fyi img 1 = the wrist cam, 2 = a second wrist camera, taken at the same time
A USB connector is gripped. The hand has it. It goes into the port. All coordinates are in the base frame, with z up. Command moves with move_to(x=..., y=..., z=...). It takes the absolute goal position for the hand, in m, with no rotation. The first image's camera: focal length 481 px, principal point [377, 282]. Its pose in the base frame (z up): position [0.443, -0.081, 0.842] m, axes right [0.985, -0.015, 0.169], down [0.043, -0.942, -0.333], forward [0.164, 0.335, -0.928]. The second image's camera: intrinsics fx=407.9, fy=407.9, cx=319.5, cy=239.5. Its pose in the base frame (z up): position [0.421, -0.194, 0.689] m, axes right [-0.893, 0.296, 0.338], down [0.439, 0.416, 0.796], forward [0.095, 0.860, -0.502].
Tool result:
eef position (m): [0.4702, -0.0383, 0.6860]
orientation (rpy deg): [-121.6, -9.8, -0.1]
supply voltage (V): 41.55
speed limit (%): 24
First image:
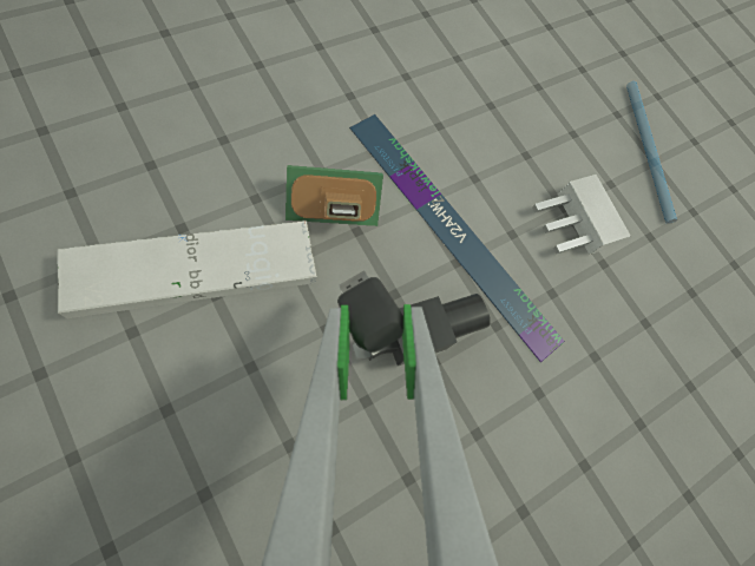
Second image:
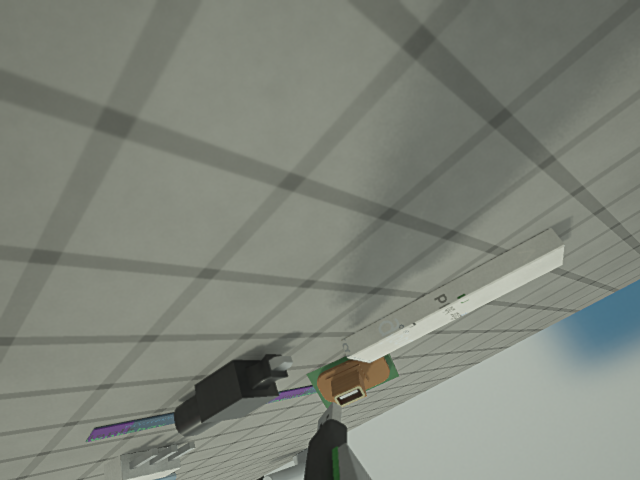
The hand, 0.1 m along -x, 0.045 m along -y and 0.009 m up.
move_to(x=0.3702, y=-0.0833, z=0.6950)
